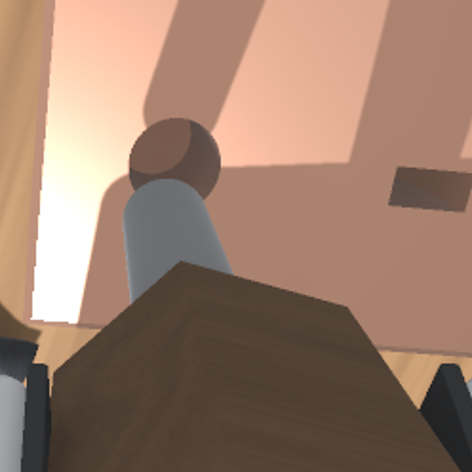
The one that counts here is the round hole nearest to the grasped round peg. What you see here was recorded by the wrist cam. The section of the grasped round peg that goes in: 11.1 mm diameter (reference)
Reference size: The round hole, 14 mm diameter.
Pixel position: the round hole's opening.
(174, 165)

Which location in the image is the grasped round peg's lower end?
(164, 220)

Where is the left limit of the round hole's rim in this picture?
(128, 166)

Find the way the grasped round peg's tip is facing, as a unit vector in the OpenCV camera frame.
[0.00, -0.45, 0.89]

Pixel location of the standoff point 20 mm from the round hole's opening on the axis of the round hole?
(195, 195)

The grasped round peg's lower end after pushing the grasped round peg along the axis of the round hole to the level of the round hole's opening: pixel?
(148, 188)

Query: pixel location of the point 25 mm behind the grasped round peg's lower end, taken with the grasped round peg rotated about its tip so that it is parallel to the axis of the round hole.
(194, 280)

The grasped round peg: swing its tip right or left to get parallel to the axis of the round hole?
Left

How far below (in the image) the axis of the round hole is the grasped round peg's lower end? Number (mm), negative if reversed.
3

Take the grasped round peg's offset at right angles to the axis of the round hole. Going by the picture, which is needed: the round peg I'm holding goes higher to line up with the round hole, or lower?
higher

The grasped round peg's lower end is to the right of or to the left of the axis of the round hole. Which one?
Left

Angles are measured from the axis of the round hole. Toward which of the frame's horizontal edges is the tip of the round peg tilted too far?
Toward the top edge

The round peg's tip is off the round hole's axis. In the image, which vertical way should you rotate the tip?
Down
